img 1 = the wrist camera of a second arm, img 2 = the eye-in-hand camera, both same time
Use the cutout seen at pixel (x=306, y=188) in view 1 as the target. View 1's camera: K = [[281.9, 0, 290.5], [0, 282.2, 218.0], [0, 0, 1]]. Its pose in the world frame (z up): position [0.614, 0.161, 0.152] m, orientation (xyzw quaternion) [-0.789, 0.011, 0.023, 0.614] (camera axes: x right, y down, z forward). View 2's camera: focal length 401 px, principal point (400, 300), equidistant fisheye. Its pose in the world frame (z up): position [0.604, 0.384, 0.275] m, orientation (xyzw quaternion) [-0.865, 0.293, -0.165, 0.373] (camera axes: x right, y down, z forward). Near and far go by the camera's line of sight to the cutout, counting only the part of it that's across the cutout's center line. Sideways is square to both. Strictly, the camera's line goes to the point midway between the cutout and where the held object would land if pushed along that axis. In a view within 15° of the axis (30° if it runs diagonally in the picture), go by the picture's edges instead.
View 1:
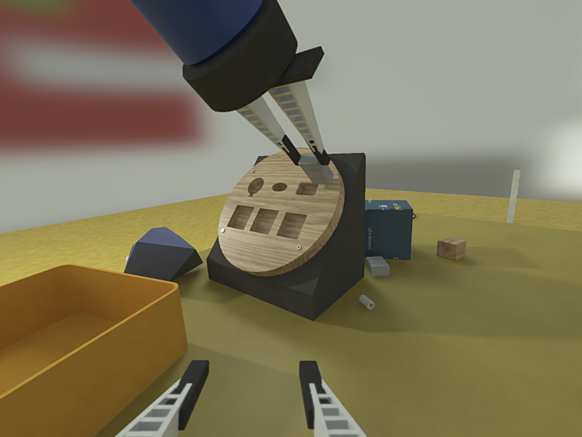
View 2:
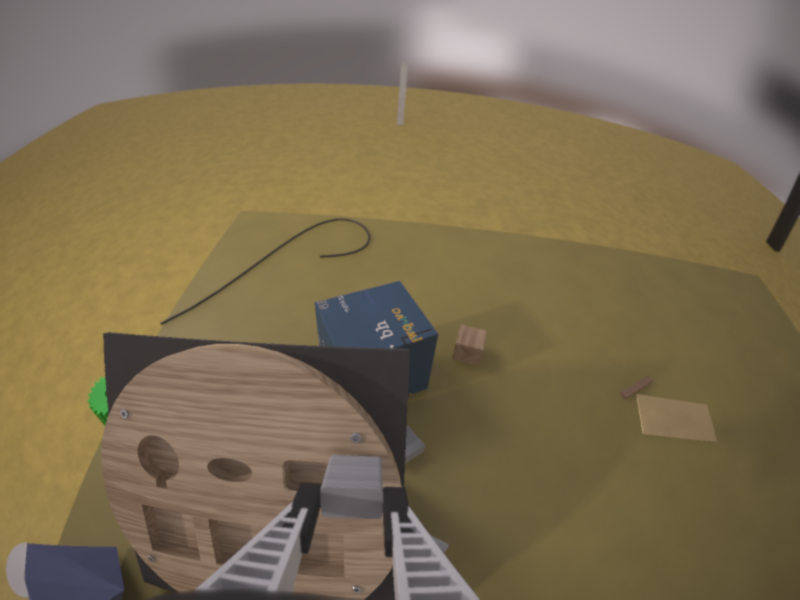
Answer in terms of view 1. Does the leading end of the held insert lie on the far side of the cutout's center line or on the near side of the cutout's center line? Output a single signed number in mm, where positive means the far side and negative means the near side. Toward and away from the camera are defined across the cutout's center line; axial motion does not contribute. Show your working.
View 1: leading end at (323, 178), cutout at (306, 188)
View 2: leading end at (355, 469), cutout at (311, 478)
Let g be the gap along the axis, d the offset away from view 1's camera, and s the offset to the right in view 1
s ≈ 18.9 mm
In view 1 it looks -2.9 mm out along the axis: 0.72 g + 0.7 d - 0.03 s = -2.9
In view 2 it looks 15.9 mm across the axis (right is positive): -0.93 d + 0.36 s = 15.9
Solving: g = 6.3 mm, d = -9.8 mm
Final answer: -9.8
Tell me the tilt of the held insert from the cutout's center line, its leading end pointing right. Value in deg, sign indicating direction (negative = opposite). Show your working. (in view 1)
Leading end at (323, 178)
30 mm back along its center line: (309, 159)
If it were straight, that would be at (309, 160)
The difference has a component of 0.7 px right
At about 1.11 px/mm, that's 0.7 / 1.11 = 0.6 mm
Its back end leans asin(0.6 / 30) = 1° that way, so its leading end points left
Final answer: -1
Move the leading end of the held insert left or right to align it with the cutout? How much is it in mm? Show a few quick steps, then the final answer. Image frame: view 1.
Leading end at (323, 178), cutout at (306, 188)
Gap along the axis ≈ 6.3 mm
Pushed straight in, it lands at (325, 182)
Its miss has a component of 18.7 px right
Scale that way ≈ 0.99 px/mm
Offset = 18.7 / 0.99 = 18.9 mm
Final answer: 18.9 mm left
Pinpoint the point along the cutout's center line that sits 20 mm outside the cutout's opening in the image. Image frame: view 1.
(297, 177)
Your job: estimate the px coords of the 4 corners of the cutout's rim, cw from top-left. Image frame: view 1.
(300, 182), (319, 183), (314, 195), (295, 194)
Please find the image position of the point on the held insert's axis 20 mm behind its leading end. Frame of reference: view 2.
(353, 490)
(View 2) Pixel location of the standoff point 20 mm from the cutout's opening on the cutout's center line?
(304, 500)
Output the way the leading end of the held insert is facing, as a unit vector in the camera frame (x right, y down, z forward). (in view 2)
[-0.06, 0.01, 1.00]
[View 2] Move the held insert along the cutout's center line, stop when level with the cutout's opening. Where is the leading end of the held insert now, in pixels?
(356, 463)
